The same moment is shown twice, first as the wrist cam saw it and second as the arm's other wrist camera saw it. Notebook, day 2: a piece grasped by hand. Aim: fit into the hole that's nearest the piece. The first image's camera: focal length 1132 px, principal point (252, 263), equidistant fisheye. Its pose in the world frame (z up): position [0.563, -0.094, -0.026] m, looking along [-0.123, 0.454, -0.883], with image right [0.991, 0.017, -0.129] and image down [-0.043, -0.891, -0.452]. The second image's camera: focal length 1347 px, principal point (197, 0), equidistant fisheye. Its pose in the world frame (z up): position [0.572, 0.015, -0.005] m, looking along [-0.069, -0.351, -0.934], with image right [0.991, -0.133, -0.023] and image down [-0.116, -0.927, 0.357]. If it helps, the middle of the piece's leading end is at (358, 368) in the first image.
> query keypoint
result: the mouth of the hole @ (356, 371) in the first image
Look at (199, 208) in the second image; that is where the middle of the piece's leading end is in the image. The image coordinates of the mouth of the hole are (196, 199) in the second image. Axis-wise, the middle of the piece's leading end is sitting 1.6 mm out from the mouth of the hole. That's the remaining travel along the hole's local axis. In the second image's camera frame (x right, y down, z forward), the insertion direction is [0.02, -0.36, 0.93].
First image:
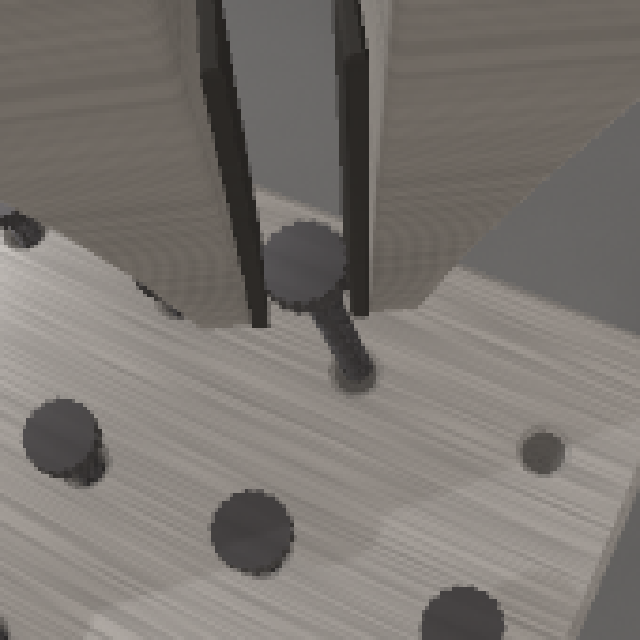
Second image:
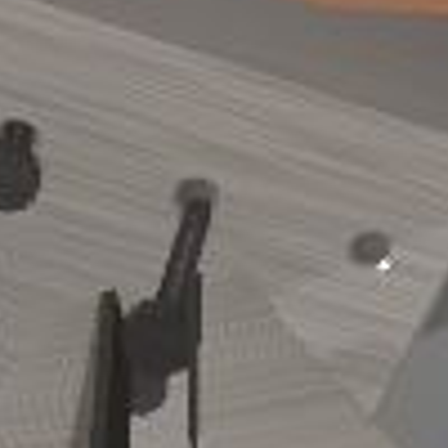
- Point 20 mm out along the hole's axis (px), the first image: (344, 281)
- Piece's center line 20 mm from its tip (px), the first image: (312, 281)
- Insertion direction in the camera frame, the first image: [0.13, 0.45, 0.88]
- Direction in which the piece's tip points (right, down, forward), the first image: [0.26, 0.43, 0.86]
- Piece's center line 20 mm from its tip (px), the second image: (165, 320)
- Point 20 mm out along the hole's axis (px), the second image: (191, 305)
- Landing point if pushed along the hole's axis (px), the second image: (199, 200)
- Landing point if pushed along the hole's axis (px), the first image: (358, 373)

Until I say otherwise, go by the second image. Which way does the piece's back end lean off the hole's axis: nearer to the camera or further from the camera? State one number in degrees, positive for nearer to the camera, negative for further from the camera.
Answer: -2

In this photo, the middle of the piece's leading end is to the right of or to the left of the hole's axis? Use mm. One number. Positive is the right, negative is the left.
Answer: 0.3

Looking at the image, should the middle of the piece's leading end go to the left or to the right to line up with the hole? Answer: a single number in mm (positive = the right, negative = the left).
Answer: -0.3

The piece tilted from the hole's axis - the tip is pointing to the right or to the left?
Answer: Right
